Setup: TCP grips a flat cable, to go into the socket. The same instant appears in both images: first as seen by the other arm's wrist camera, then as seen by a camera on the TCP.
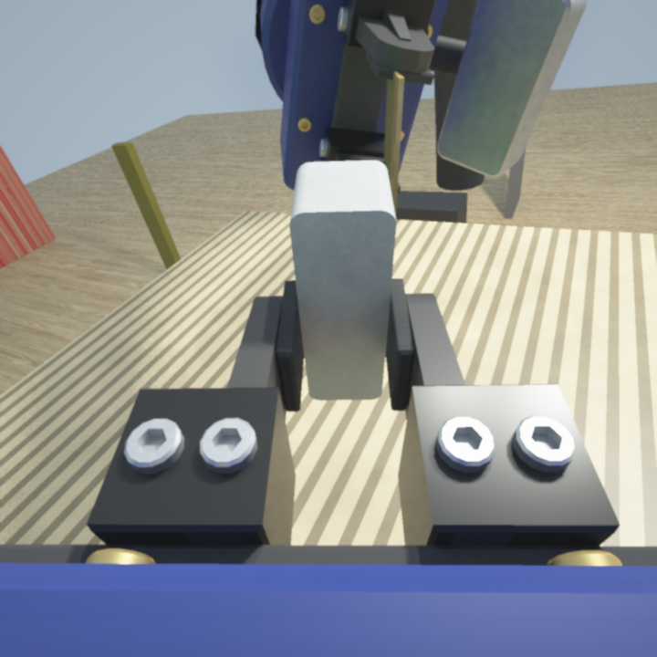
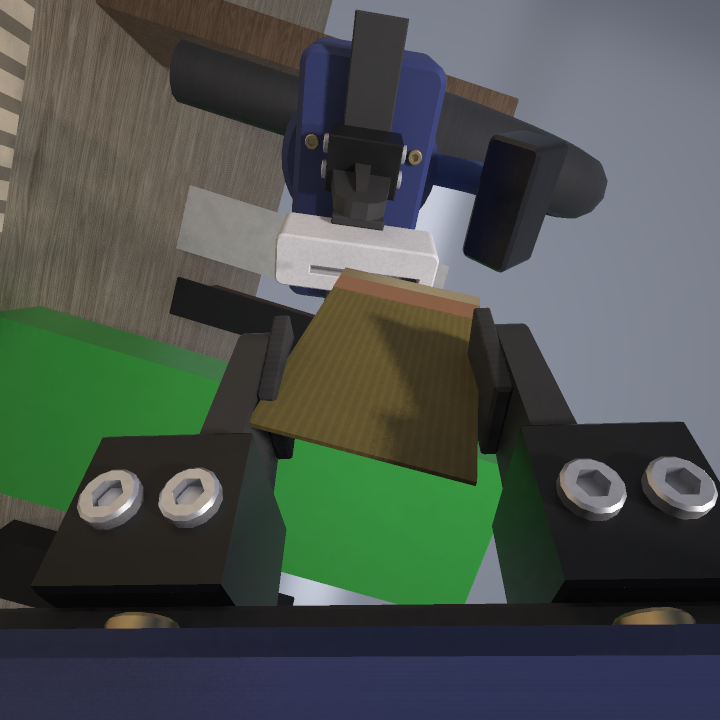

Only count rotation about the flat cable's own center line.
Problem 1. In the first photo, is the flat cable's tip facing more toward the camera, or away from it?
toward
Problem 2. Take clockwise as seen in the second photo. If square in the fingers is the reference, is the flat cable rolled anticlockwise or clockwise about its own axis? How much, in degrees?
clockwise, 11°
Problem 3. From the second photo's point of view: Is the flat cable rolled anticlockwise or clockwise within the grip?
clockwise
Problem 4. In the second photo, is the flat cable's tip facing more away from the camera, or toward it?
away
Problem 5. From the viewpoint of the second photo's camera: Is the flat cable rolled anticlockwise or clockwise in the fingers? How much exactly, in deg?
clockwise, 11°
